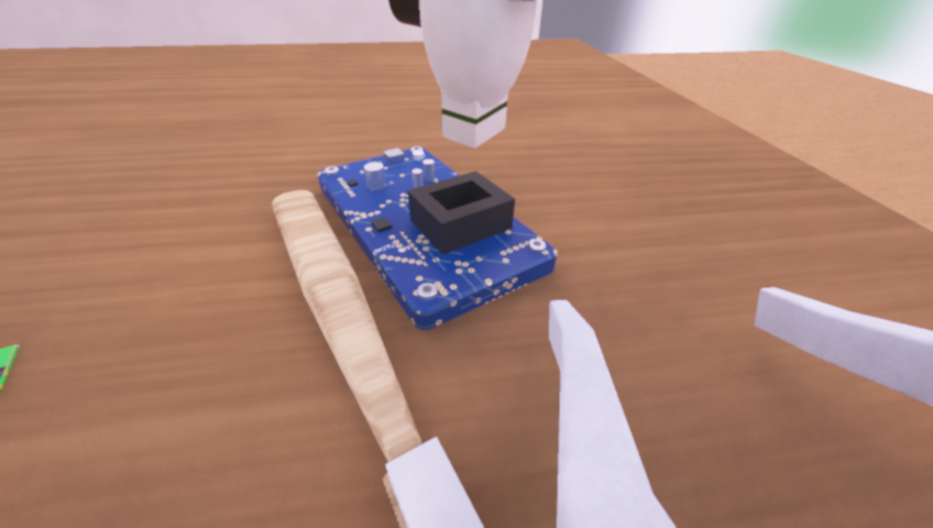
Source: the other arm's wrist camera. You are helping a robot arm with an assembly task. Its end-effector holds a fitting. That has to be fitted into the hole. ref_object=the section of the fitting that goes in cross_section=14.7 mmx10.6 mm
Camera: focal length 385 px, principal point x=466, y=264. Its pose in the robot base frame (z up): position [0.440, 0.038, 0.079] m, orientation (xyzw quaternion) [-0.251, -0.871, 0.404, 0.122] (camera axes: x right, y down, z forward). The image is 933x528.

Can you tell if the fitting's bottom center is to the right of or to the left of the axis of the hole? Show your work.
Bottom at x=474, y=133, hole at x=460, y=194
Gap along the axis ≈ 18.8 mm
Pushed straight in, it lands at x=472, y=193
Its miss has a component of 12.4 px right
Scale that way ≈ 3.26 px/mm
Offset = 12.4 / 3.26 = 3.8 mm
So: Right
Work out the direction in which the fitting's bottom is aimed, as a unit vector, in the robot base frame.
[-0.03, -0.06, -1.00]
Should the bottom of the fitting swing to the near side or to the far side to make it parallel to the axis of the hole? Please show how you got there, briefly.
If it were straight, the fitting would be seen about 69° from end-on
It's seen about 65° from end-on
Its back end leans 69 - 65 = 4° to the near side, so its bottom points to the far side
So: Near side
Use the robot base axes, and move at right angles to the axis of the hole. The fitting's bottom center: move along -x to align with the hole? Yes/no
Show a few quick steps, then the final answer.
Move right ≈ -3.8 mm, along [-0.84, 0.54, 0.00]
Move to the far side ≈ -0.8 mm, along [-0.54, -0.84, 0.00]
x: -3.8 × -0.84 + -0.8 × -0.54 = 3.6 mm
So: No
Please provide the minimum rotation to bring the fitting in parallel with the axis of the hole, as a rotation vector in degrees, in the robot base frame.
[4, -2, 0]
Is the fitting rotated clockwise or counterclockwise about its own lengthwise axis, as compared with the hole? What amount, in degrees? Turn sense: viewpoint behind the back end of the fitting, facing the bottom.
Counterclockwise, 22°
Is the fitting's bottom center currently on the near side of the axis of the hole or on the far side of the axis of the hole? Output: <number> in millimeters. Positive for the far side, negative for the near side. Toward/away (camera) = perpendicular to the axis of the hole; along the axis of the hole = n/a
0.8
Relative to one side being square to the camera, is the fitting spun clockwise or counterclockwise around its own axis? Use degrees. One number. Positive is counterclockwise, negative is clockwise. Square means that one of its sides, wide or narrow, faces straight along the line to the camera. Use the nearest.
-34
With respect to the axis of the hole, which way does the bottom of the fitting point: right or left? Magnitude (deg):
0°
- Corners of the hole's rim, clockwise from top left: x=428, y=193, x=471, y=180, x=493, y=196, x=447, y=210
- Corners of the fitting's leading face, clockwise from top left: x=444, y=137, x=473, y=119, x=503, y=129, x=475, y=148
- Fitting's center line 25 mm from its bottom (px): x=477, y=30
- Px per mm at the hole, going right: 3.3
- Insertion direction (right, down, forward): [-0.01, 0.76, 0.64]
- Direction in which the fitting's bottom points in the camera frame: [-0.02, 0.72, 0.70]
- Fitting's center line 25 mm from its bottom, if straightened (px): x=476, y=28
